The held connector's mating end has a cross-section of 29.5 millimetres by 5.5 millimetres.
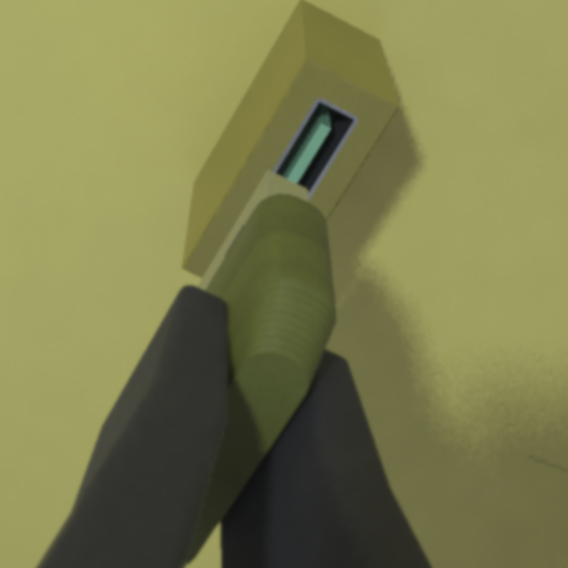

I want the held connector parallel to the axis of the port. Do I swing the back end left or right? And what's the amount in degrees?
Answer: 0 degrees
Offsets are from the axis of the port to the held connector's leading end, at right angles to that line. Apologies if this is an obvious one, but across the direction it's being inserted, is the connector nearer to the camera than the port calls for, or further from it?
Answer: nearer
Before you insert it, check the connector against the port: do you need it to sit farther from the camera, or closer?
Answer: Farther
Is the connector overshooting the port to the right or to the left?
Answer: left
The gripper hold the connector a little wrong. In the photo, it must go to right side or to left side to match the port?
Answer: Right side
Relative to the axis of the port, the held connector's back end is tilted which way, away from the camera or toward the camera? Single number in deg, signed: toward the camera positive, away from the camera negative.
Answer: 0
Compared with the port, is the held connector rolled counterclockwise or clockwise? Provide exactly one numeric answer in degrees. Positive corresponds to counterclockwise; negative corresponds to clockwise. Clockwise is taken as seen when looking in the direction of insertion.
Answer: 0
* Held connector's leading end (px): (230, 272)
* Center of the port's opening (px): (287, 191)
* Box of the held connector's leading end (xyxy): [157, 168, 307, 368]
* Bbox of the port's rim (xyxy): [223, 101, 354, 275]
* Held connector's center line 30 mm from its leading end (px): (220, 426)
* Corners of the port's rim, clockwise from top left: (319, 101), (354, 119), (257, 275), (223, 259)
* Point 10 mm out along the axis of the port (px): (288, 222)
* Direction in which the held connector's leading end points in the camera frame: [0.04, -0.34, 0.94]
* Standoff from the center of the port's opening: 30 mm
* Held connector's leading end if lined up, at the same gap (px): (291, 296)
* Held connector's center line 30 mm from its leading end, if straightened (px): (220, 426)
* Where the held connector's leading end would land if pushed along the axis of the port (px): (236, 170)
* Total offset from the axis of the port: 8 mm
